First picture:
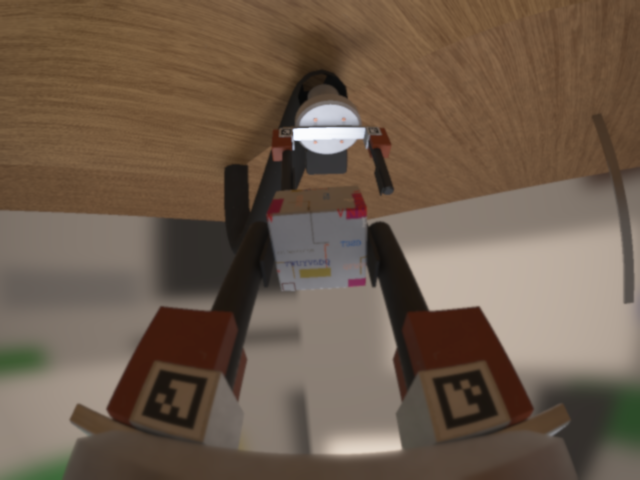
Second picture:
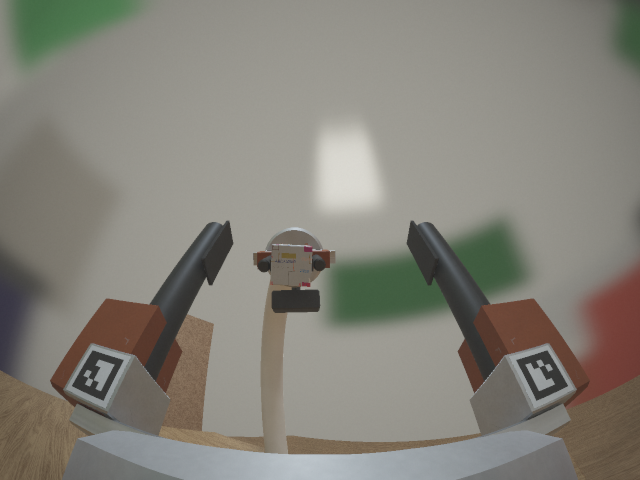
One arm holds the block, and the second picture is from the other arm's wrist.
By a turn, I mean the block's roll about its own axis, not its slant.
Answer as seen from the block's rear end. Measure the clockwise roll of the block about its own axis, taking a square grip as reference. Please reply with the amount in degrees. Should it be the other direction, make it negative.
-4

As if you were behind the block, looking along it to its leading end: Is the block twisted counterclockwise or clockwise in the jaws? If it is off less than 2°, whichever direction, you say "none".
counterclockwise

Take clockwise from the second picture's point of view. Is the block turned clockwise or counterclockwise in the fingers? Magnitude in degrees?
clockwise, 4°

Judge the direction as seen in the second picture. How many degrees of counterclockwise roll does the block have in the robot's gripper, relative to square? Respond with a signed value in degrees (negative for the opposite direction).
-4
